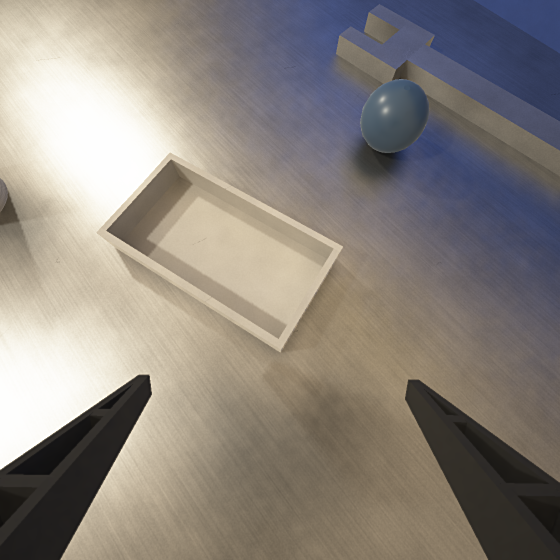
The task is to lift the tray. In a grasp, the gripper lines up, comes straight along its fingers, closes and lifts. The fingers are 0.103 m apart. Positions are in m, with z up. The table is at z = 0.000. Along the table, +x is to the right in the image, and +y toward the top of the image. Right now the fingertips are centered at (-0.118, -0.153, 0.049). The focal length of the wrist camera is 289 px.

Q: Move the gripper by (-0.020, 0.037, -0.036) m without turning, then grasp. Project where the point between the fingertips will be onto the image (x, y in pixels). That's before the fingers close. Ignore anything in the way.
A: (243, 314)

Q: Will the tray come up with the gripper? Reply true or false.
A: false

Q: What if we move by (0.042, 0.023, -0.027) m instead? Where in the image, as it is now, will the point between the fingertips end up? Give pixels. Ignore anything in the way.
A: (358, 337)

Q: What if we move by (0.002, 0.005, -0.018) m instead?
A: (282, 375)
